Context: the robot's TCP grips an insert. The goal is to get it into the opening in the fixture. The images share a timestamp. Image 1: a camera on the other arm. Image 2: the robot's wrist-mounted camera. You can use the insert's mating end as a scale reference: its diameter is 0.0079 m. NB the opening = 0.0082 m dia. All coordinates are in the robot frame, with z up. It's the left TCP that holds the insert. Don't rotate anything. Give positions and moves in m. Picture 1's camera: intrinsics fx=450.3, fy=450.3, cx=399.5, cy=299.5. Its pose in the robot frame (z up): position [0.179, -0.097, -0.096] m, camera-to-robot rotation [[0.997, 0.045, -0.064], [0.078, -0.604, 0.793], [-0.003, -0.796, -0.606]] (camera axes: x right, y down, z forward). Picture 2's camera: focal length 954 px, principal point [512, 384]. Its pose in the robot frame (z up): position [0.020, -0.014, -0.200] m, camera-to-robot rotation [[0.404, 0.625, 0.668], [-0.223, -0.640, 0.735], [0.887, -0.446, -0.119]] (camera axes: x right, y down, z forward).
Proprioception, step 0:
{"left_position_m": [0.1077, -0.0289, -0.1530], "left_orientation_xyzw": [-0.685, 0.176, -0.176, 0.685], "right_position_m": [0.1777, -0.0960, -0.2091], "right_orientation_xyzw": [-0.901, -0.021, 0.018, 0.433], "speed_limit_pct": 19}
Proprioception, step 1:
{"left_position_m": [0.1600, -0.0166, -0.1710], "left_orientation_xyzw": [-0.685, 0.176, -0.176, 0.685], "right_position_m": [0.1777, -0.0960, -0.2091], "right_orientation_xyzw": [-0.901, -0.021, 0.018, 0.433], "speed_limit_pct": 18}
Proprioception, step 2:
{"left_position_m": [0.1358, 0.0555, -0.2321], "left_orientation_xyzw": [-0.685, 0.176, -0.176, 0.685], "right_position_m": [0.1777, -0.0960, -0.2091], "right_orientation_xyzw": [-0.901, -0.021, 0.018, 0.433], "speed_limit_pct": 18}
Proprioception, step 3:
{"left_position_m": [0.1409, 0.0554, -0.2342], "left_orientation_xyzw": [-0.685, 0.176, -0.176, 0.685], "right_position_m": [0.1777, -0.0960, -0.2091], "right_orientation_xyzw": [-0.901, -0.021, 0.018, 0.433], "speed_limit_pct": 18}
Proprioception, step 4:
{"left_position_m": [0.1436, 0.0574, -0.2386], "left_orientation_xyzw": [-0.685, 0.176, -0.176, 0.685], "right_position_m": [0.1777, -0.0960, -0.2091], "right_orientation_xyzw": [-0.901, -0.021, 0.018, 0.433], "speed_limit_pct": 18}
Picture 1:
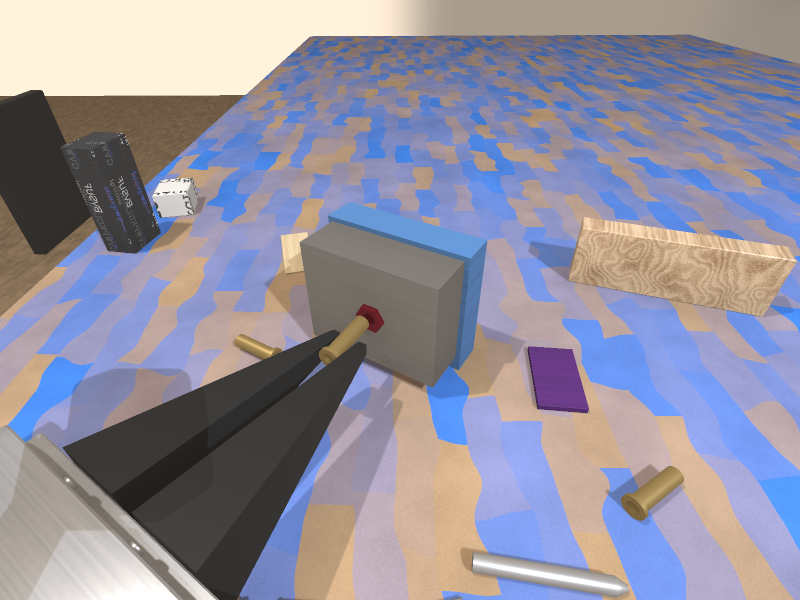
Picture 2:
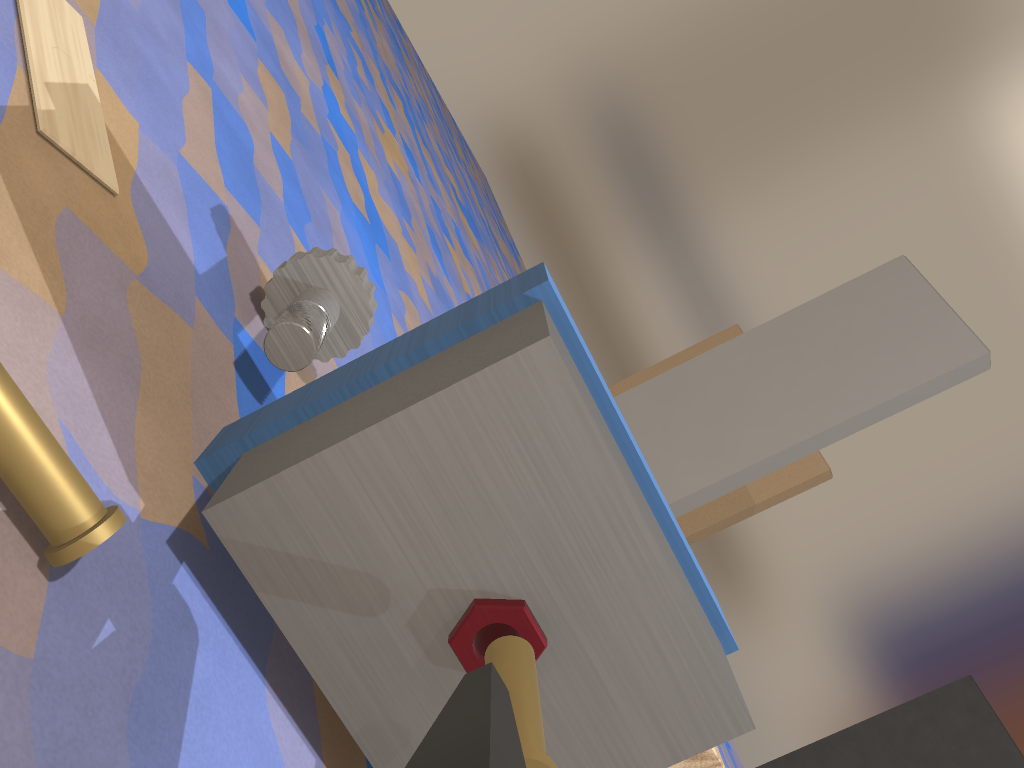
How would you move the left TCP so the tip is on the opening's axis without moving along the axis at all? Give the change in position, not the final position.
[0.0001, 0.0000, -0.0022]
